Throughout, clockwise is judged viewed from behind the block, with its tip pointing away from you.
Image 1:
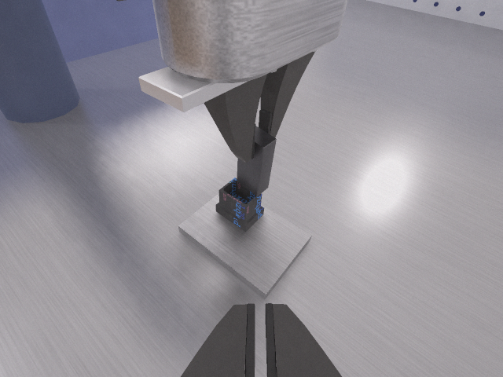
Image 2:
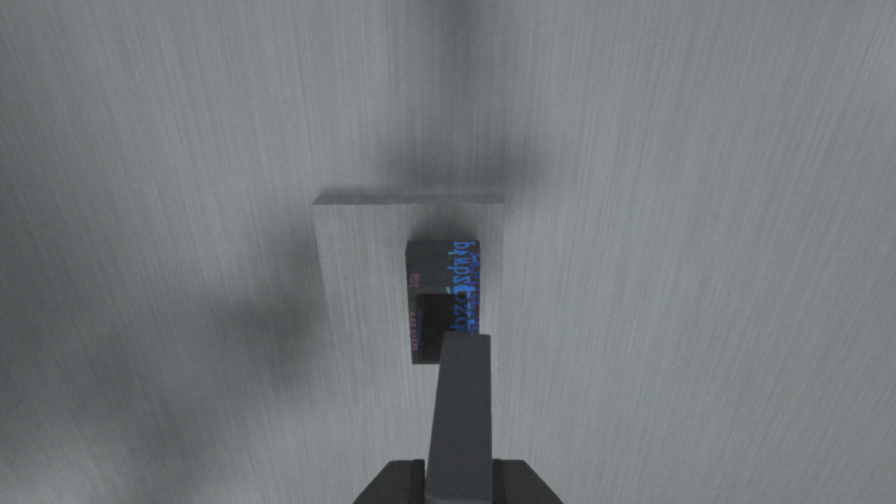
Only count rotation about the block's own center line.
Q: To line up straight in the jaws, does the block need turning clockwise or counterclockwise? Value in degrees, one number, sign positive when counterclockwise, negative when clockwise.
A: 4
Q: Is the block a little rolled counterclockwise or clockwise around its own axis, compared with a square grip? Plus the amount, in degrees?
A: Clockwise, 4 deg
